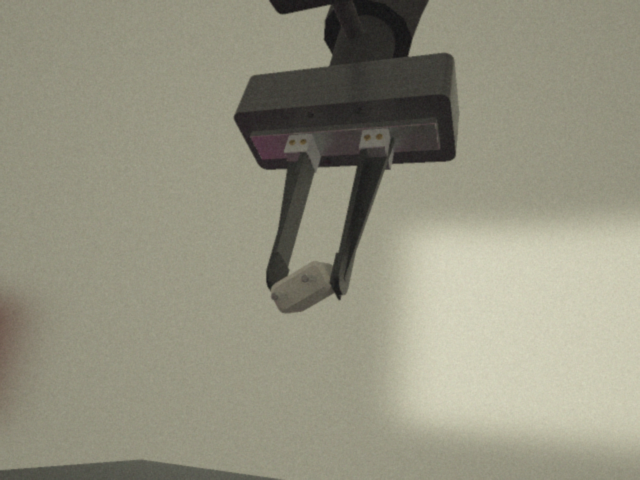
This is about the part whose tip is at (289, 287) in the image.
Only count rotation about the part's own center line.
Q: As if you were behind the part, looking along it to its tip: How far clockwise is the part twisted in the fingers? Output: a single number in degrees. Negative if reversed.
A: 31.4
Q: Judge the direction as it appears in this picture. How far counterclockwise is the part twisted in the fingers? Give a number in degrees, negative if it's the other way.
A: 31.4
